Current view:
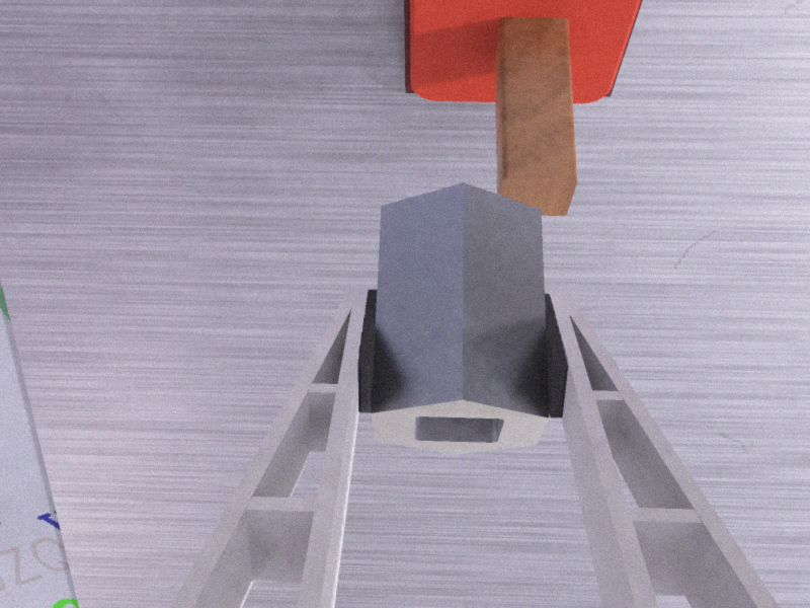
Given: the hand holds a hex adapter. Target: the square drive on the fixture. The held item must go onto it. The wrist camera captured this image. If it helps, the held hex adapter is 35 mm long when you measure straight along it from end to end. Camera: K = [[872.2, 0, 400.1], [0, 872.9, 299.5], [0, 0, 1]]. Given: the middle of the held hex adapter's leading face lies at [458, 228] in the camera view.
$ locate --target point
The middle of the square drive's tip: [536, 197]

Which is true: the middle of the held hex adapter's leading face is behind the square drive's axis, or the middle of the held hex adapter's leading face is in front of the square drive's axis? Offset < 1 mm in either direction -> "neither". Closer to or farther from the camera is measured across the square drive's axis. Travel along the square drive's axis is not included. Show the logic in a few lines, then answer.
Leading end at [458, 228], square drive at [536, 197]
Gap along the axis ≈ 8.9 mm
Pushed straight on, it lands at [459, 183]
Its miss has a component of 16.7 px toward the viewer
Scale that way ≈ 2.97 px/mm
Offset = 16.7 / 2.97 = 5.6 mm
=> In front
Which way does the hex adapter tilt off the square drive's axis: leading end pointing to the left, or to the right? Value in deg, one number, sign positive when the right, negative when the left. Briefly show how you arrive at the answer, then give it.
Leading end at [458, 228]
30 mm back along its center line: [457, 399]
If it were straight, that would be at [457, 400]
The difference has a component of 0.1 px to the right
At about 6.5 px/mm, that's 0.1 / 6.5 = 0.0 mm
Its back end leans asin(0.0 / 30) = 0° that way
=> 0
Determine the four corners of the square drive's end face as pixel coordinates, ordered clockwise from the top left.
[503, 177], [578, 179], [566, 215], [496, 214]
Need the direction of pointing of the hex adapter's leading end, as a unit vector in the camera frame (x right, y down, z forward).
[0.03, -0.91, 0.41]
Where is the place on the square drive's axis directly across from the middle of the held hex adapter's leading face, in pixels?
[537, 242]
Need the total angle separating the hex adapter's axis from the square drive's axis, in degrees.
1
